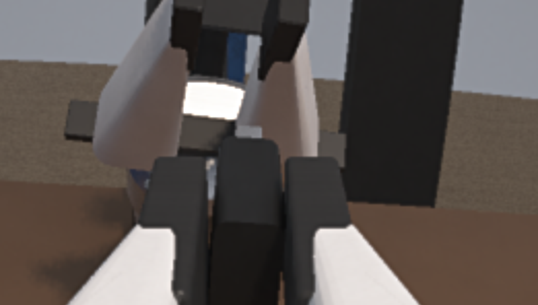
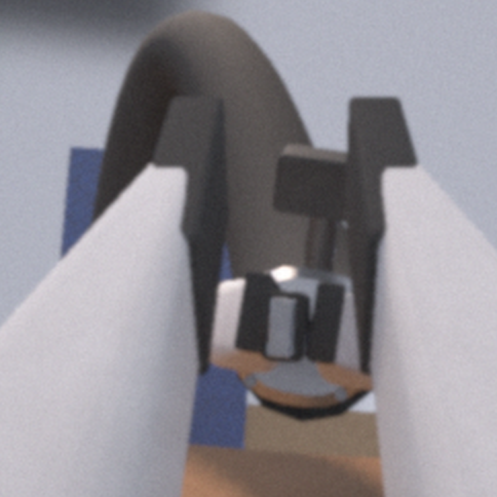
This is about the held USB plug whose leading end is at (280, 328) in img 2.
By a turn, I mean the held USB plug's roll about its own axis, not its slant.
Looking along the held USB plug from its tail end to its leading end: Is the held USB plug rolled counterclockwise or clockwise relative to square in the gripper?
clockwise

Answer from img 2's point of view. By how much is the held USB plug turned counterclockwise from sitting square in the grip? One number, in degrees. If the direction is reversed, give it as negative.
5

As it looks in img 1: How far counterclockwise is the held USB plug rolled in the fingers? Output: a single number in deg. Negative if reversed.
-5
